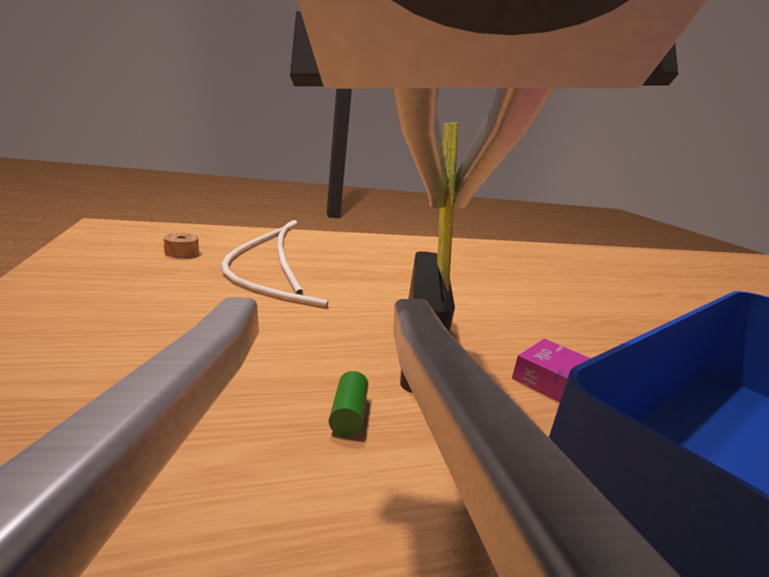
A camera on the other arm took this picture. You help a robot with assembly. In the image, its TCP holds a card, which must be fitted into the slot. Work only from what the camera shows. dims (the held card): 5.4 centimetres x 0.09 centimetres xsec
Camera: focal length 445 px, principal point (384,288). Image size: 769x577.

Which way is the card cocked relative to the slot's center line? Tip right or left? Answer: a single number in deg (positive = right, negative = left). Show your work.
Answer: Tip at (442,276)
50 mm back along its center line: (446,191)
If it were straight, that would be at (457,192)
The difference has a component of 11.1 px left
At about 1.8 px/mm, that's 11.1 / 1.8 = 6.2 mm
Its top leans asin(6.2 / 50) = 7° that way, so its tip points right
Final answer: 7

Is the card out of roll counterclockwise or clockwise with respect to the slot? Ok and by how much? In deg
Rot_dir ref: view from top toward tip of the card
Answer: Counterclockwise, 4°

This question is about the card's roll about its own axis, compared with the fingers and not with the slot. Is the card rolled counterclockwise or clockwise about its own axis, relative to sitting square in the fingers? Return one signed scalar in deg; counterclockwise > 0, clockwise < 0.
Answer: 4
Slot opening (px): (441,284)
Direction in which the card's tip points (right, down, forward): [0.00, 0.94, 0.34]
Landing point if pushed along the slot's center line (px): (441,284)
